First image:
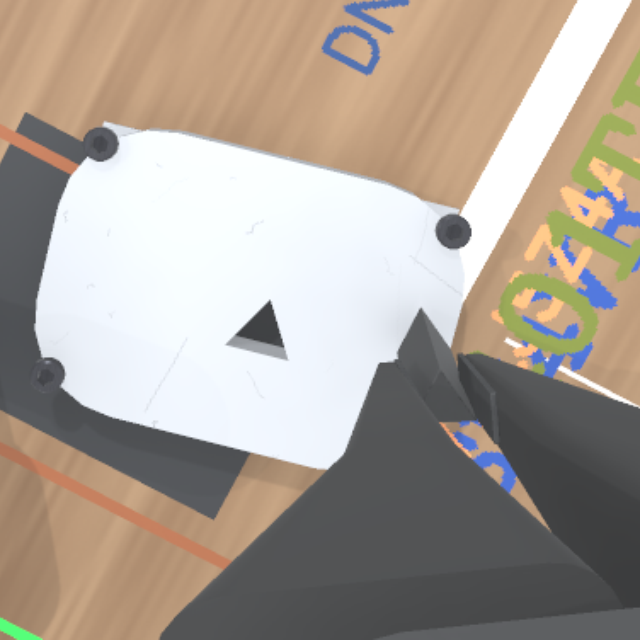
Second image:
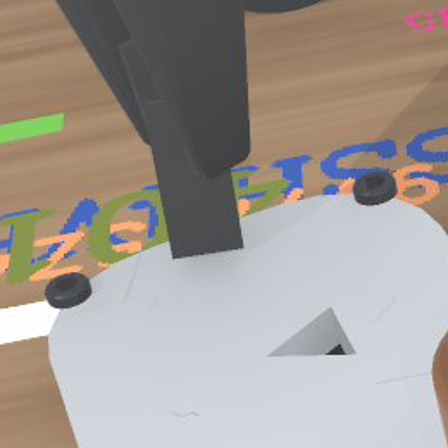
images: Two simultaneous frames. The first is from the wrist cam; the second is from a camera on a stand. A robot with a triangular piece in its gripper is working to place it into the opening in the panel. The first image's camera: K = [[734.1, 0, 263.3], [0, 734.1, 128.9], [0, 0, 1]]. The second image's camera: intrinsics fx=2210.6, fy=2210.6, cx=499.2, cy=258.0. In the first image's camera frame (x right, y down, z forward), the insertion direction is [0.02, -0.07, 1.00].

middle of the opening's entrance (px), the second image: (317, 338)
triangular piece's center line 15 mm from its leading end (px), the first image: (433, 372)
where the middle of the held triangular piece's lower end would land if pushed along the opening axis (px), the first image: (421, 333)
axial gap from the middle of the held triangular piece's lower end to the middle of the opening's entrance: 1.4 mm
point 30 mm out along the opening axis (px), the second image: (268, 149)
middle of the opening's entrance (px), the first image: (261, 335)
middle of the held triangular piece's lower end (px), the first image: (422, 336)
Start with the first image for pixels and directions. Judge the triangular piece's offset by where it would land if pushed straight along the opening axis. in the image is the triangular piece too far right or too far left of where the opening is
too far right
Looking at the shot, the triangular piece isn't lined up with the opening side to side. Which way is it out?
Right
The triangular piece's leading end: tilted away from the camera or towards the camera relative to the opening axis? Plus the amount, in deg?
2.4° towards
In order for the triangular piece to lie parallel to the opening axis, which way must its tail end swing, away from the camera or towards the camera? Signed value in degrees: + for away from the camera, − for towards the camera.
-2.4
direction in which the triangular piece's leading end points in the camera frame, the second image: [0.07, 0.81, 0.58]
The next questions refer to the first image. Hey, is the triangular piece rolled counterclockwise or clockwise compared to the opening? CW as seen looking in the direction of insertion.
counterclockwise
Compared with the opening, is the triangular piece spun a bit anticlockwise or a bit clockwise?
anticlockwise
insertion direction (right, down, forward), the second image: [0.16, 0.82, 0.55]
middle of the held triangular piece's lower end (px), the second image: (207, 243)
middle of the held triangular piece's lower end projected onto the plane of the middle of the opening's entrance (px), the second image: (209, 251)
